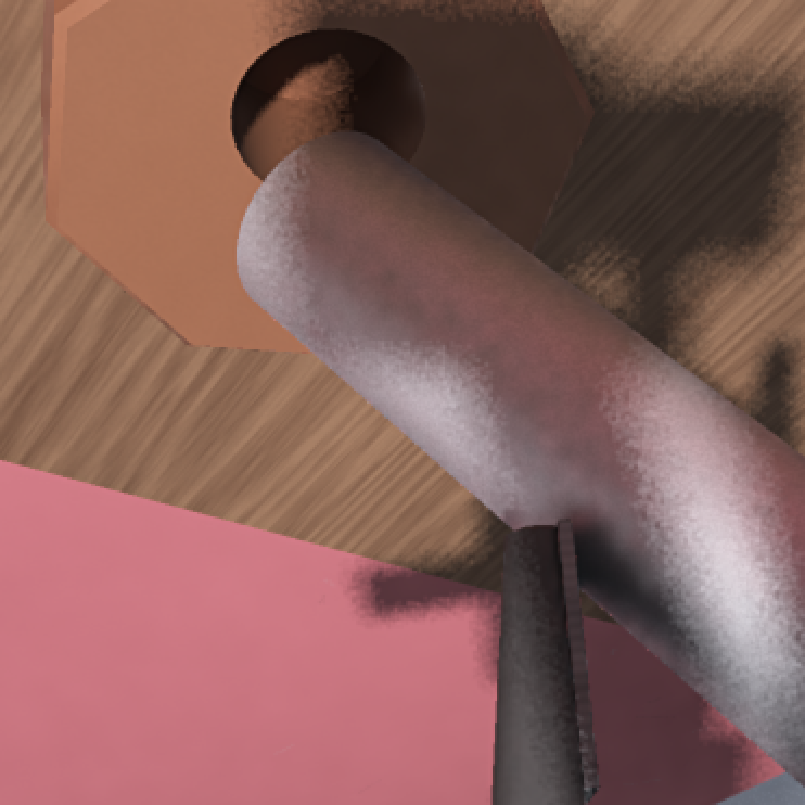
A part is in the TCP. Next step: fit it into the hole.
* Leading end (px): (321, 226)
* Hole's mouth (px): (330, 121)
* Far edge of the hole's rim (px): (350, 198)
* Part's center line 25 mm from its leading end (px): (455, 335)
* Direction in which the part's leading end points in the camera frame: [-0.70, -0.61, 0.38]
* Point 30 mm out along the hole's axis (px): (373, 273)
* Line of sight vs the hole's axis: 35°
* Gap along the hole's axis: 15.8 mm
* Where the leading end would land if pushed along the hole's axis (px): (302, 149)

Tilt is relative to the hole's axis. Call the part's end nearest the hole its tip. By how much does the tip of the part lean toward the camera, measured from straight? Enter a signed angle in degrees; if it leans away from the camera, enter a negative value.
5°

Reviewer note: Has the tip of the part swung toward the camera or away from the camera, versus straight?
The tip has swung 5° toward the camera.

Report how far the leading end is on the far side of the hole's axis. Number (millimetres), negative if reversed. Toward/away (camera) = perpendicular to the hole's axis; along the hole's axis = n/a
+3.3

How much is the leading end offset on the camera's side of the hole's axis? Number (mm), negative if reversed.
-3.3

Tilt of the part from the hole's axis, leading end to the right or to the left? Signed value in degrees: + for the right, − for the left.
-29
